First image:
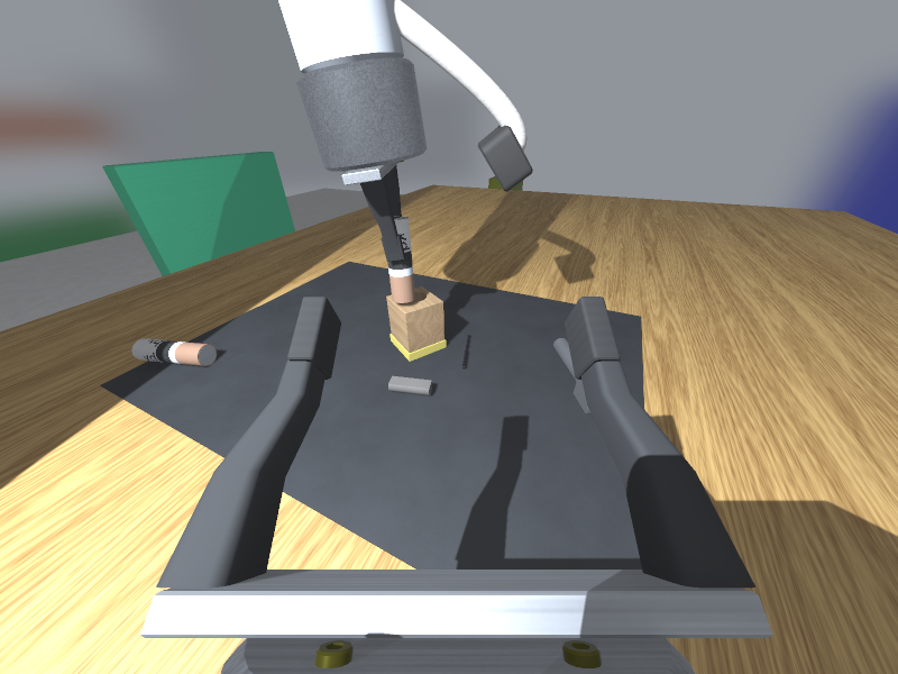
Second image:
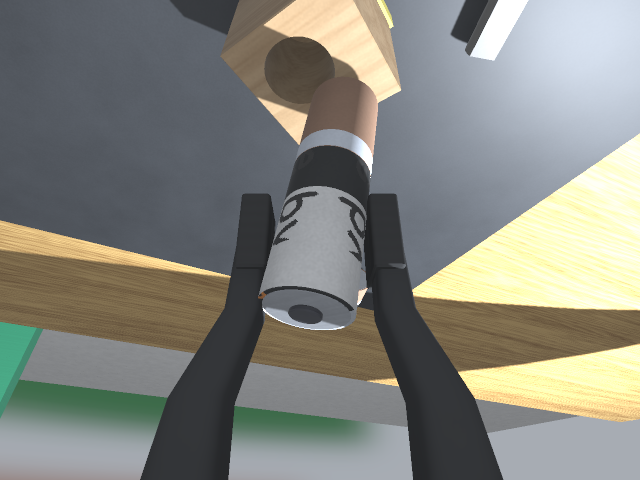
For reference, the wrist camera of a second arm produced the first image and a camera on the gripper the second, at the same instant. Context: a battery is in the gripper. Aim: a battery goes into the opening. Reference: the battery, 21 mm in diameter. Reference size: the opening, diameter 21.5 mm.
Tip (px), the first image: x=404, y=299
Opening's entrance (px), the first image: x=415, y=296
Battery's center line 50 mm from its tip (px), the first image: x=398, y=243
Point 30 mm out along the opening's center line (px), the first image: x=413, y=266
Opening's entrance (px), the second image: x=299, y=72
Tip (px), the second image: x=344, y=106
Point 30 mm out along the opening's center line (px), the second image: x=293, y=136
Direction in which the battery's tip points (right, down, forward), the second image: [0.16, -0.82, 0.56]
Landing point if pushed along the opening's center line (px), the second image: x=344, y=98
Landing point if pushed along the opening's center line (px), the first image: x=404, y=303
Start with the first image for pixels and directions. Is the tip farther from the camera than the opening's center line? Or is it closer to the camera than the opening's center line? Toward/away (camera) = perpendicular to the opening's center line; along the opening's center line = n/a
Closer
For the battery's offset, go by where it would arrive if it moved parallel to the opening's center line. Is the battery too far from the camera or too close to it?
Too close to the camera, by 13 mm.
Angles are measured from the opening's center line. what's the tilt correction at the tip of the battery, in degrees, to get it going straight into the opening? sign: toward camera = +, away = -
-8°
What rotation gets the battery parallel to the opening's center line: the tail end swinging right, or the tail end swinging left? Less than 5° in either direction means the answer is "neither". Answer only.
neither
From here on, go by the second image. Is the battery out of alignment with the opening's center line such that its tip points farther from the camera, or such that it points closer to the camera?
Closer
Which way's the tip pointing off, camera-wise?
Toward the camera.
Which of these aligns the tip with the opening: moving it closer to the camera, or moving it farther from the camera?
Closer
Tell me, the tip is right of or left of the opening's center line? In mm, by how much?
Right, 14 mm
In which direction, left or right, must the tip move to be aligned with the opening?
Left
